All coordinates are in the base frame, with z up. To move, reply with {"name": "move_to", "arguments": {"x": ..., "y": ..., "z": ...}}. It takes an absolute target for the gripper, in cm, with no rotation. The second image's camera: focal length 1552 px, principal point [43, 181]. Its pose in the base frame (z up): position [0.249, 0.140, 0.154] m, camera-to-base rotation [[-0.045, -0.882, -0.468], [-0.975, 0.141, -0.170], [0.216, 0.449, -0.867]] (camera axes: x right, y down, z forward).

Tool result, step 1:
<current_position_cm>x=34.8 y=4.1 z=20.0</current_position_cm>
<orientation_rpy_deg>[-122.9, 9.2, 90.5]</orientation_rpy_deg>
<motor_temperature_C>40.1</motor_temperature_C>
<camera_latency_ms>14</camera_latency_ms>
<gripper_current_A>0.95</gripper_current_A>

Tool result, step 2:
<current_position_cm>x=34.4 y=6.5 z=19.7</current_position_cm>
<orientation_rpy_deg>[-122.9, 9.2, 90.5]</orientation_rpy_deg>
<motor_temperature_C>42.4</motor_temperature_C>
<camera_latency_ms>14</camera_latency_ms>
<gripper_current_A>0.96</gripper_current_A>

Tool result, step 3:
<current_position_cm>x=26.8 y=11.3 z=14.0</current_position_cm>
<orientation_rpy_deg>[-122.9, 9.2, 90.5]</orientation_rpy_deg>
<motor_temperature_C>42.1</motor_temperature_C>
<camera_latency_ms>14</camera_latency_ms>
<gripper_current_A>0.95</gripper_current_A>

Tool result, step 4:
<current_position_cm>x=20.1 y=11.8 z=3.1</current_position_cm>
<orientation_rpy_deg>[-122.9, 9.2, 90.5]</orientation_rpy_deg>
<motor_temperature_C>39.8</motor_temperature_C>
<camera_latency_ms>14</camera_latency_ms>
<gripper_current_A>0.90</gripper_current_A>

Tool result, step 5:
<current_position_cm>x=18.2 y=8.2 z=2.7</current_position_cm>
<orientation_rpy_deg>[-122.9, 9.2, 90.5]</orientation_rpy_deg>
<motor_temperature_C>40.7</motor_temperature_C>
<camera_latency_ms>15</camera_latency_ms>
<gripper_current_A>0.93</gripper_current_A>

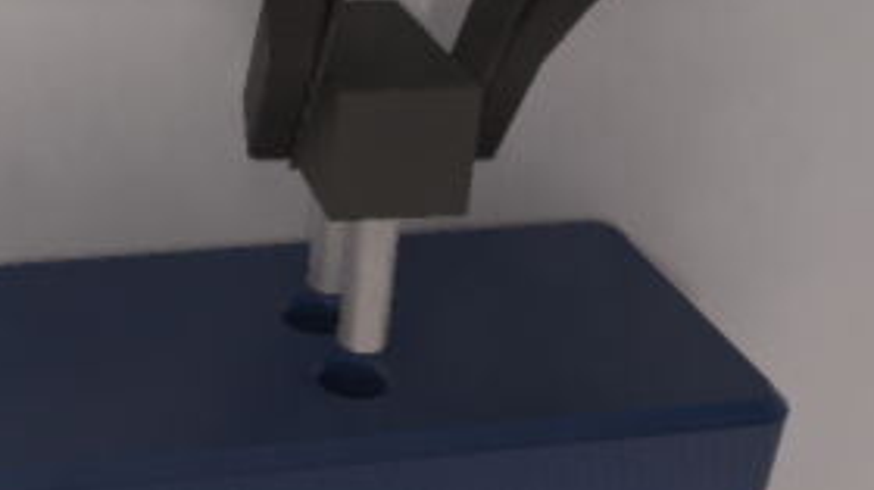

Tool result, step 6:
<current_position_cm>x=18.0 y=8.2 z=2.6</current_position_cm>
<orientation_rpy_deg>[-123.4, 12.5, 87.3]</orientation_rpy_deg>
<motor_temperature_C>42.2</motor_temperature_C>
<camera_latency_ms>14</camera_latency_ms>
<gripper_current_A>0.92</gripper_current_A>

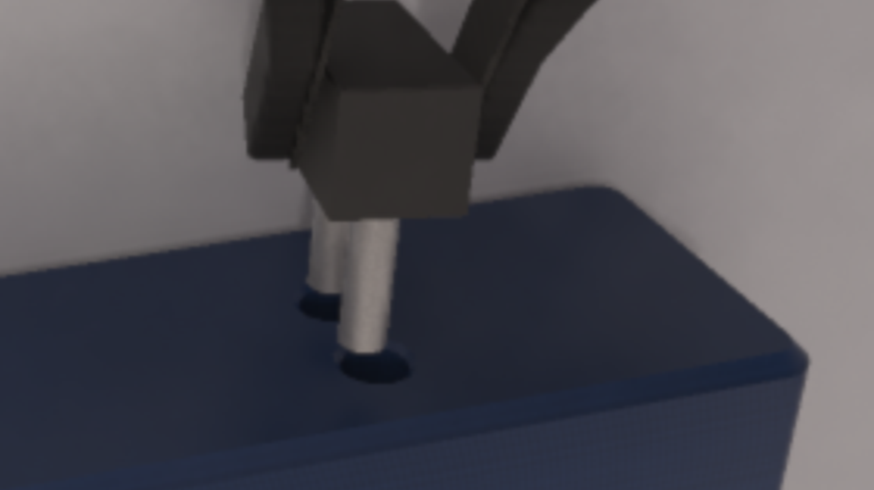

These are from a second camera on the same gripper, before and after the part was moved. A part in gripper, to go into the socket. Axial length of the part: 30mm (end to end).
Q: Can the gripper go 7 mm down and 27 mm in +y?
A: {"name": "move_to", "arguments": {"x": 18.0, "y": 10.9, "z": 1.9}}
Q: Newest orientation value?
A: [-123.4, 12.5, 87.3]
